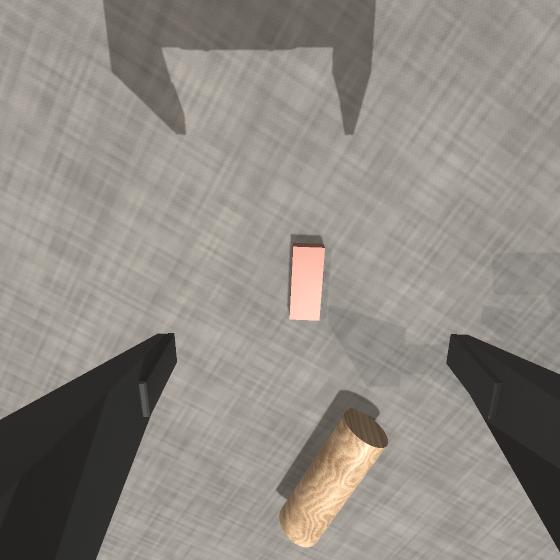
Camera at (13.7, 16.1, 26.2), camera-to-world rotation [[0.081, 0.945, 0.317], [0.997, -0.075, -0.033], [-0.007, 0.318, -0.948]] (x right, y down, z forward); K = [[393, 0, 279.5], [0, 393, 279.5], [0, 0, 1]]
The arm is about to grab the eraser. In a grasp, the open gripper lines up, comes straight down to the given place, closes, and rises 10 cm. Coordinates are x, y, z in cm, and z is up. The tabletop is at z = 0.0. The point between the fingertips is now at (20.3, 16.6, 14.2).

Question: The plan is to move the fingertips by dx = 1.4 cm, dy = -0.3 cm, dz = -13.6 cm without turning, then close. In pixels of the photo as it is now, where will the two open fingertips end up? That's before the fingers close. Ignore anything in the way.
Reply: (226, 269) and (362, 270)

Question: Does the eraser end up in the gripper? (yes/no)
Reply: yes

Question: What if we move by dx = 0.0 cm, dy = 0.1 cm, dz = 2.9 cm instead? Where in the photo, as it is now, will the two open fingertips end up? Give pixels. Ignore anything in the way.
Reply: (153, 397) and (493, 398)

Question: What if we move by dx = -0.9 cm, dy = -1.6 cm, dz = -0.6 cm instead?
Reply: (131, 319) and (395, 320)

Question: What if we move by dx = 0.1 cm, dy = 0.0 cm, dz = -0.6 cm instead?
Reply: (180, 342) and (441, 343)

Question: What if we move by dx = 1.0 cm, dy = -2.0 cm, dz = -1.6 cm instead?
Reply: (139, 355) and (378, 356)

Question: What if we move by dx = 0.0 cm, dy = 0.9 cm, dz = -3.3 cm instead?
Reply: (217, 308) and (438, 309)

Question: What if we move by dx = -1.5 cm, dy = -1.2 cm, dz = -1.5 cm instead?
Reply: (148, 293) and (400, 294)

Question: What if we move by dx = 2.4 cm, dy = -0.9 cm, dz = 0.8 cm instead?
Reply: (155, 423) and (427, 424)
